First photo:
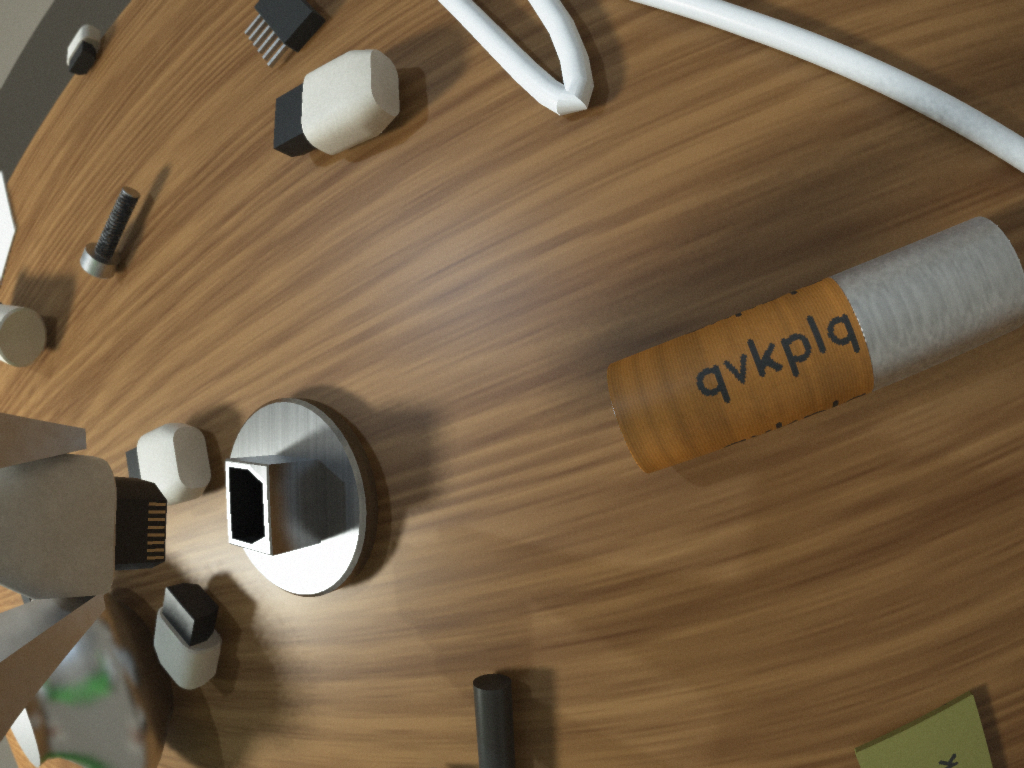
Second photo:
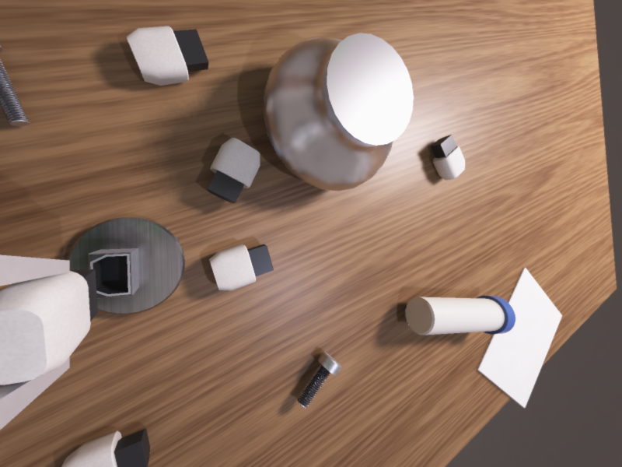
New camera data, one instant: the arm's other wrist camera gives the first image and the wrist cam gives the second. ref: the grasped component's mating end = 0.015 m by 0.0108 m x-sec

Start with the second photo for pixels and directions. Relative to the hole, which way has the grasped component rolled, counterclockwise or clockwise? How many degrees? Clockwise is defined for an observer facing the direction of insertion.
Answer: 1 deg clockwise

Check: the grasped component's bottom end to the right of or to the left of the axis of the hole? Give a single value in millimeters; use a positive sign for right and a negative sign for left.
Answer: -3

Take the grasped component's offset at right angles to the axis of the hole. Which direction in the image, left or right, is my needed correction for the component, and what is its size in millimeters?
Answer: Right, 3 mm

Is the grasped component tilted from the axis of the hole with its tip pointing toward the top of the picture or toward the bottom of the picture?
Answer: up

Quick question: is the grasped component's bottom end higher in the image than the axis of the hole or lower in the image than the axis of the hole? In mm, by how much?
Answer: 0 mm

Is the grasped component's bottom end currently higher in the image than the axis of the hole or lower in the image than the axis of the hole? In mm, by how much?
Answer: 0 mm
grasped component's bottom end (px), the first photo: (150, 524)
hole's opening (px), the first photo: (246, 506)
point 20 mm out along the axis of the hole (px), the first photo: (166, 518)
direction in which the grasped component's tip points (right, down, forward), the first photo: [0.37, 0.16, 0.91]
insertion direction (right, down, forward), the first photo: [0.40, 0.04, 0.91]
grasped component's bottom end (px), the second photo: (75, 292)
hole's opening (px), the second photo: (110, 275)
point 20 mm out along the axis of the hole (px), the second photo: (93, 287)
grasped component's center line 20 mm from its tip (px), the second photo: (39, 323)
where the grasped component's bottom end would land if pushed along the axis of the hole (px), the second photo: (101, 276)
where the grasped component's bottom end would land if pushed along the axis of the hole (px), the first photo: (255, 508)

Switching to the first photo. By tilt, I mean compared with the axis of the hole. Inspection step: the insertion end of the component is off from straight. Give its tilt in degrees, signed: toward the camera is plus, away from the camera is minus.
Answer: -3°
